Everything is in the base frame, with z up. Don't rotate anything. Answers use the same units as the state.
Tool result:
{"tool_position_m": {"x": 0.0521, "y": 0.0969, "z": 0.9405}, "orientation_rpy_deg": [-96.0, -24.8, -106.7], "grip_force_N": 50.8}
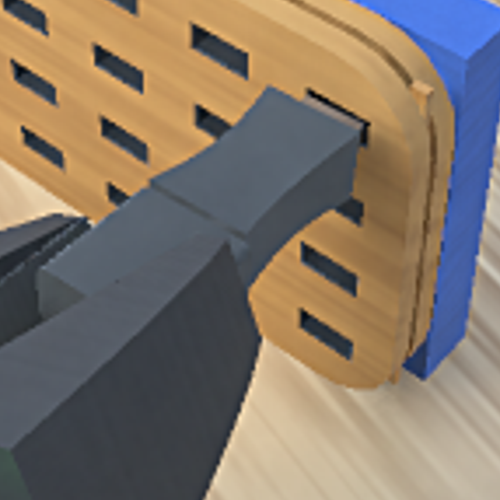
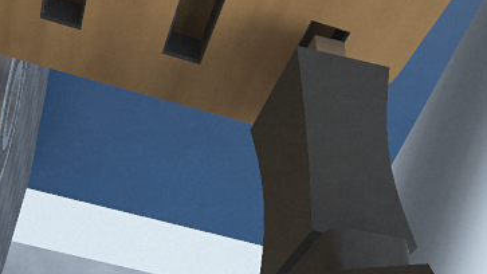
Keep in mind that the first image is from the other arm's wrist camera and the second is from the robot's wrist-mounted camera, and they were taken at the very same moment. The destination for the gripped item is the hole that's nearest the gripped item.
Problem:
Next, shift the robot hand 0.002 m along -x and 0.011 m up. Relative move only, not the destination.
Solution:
{"x": -0.0020, "y": 0.0000, "z": 0.0110}
